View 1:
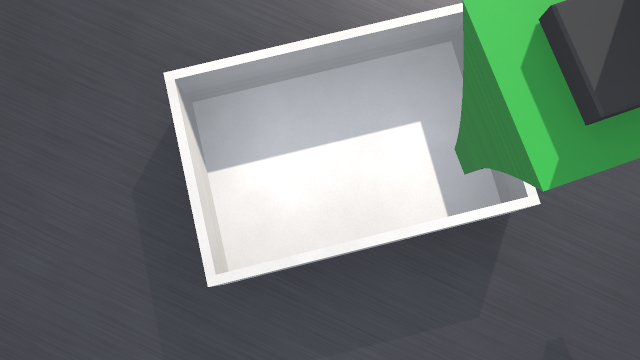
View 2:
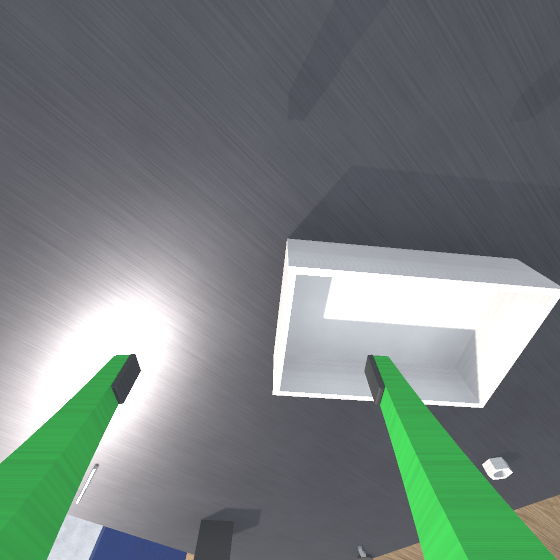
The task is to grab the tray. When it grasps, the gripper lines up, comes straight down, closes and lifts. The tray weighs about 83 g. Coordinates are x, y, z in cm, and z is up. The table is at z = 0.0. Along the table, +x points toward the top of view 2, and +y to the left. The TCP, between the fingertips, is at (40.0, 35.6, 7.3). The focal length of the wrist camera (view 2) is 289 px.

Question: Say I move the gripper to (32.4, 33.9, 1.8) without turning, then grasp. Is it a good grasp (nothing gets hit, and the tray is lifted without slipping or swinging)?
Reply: No

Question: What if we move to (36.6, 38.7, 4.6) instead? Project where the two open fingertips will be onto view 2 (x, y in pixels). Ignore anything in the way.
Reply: (117, 370) and (285, 370)

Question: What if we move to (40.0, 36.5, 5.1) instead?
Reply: (139, 326) and (334, 327)
